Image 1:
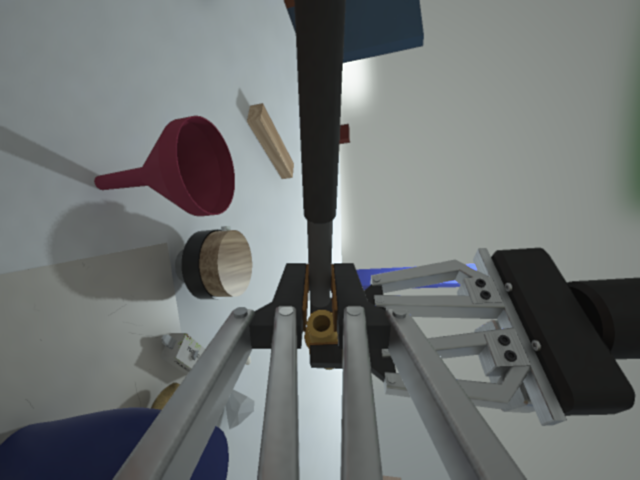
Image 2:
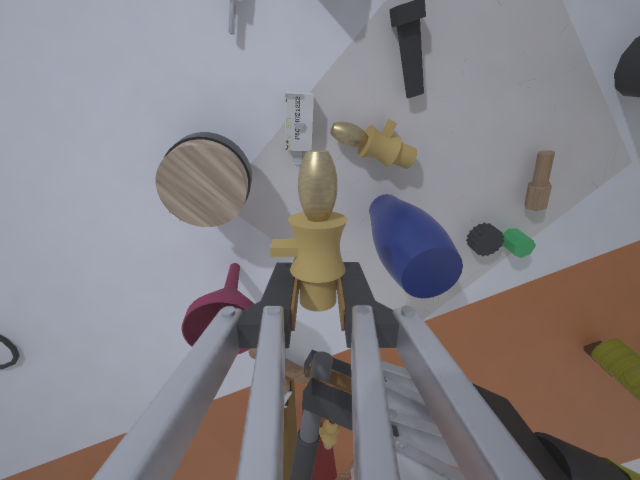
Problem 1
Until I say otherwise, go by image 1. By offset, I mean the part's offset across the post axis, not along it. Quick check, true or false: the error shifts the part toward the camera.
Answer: False

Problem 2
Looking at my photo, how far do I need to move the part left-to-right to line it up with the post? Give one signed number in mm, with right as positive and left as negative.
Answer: -0.8 mm

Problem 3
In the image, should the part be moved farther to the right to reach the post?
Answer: No

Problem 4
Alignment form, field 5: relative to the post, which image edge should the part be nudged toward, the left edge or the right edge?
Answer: Left edge

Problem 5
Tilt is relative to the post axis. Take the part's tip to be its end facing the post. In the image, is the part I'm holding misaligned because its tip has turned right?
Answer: No

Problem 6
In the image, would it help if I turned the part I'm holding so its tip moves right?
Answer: Yes

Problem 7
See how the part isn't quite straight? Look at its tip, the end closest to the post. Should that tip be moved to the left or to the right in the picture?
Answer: Right

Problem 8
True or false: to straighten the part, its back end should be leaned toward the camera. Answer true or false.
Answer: true
